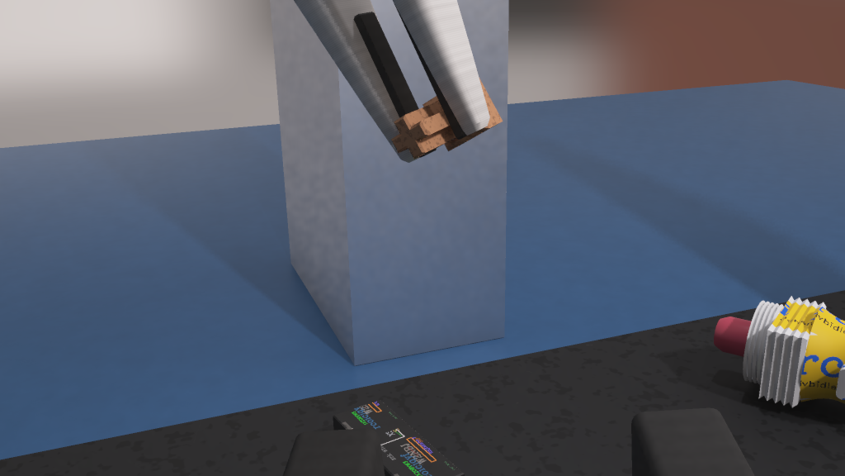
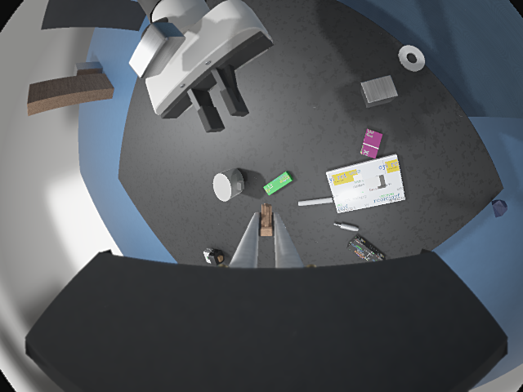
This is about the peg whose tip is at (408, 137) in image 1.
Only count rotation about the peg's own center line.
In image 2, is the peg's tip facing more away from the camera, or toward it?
toward
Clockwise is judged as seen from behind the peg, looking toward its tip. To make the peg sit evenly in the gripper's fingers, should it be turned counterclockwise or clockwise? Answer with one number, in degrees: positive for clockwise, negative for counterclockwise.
-4
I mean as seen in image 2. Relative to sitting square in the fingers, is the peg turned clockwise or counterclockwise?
counterclockwise
